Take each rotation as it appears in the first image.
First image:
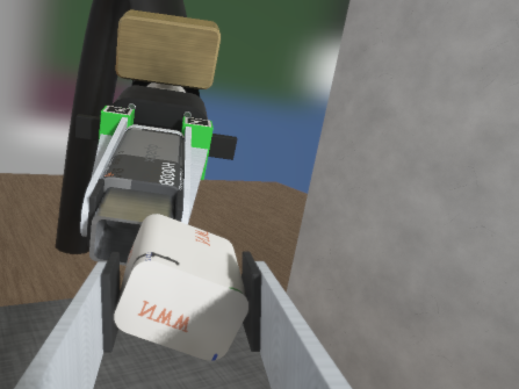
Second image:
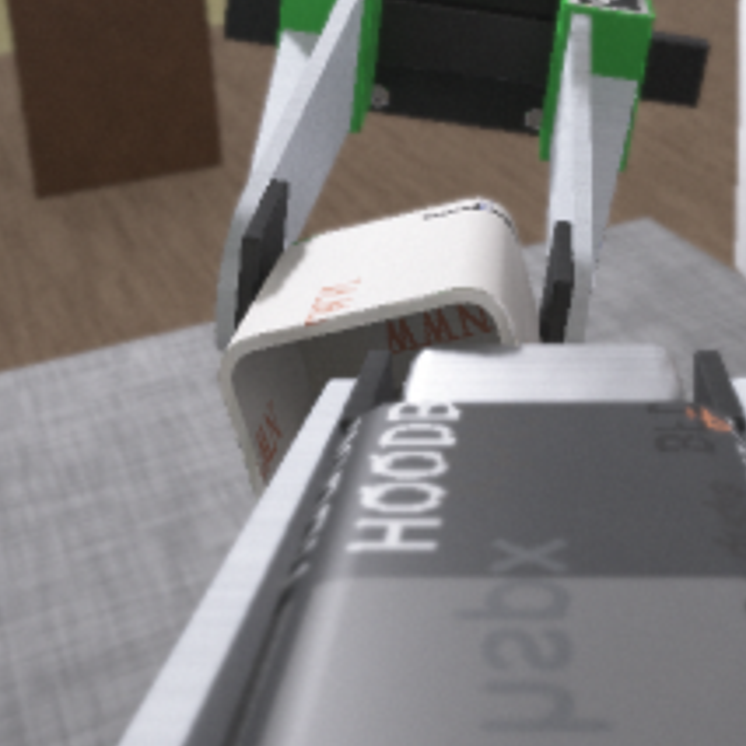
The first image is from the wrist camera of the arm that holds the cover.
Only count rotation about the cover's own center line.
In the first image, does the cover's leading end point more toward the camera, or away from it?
away
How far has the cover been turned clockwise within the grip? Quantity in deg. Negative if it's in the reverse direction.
23
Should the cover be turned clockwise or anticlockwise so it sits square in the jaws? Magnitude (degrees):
anticlockwise, 23°
